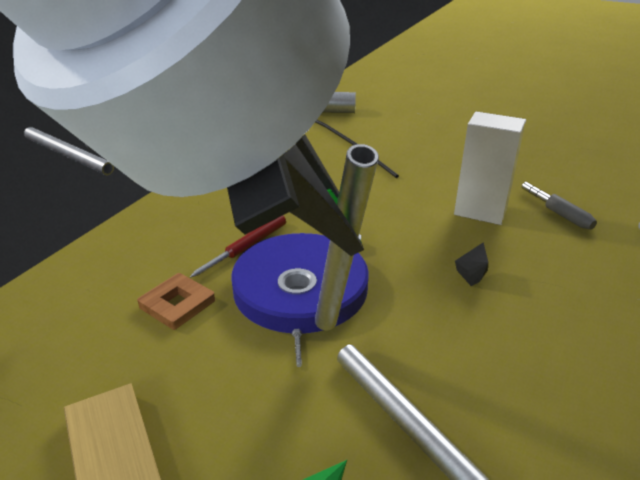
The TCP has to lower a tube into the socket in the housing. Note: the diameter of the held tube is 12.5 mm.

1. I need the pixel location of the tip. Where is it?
[325, 320]
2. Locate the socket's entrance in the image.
[297, 280]
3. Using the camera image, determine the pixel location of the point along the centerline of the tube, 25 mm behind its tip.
[330, 297]
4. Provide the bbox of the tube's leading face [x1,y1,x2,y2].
[314, 310, 336, 330]
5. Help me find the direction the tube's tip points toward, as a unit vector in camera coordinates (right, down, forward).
[-0.10, 0.60, 0.79]
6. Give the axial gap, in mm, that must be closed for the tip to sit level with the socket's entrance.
3 mm
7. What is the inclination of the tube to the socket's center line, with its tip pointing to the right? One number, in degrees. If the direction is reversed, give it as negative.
-6
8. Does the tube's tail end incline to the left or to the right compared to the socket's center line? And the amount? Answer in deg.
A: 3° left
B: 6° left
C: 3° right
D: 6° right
D
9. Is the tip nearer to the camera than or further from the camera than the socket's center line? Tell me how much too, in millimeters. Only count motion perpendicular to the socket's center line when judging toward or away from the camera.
Nearer, 41 mm
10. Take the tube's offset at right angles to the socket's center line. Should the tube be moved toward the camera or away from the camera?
away from the camera
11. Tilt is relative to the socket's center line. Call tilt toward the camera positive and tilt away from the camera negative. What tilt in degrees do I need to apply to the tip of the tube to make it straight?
+19°
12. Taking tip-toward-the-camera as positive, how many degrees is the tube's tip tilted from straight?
-19 degrees
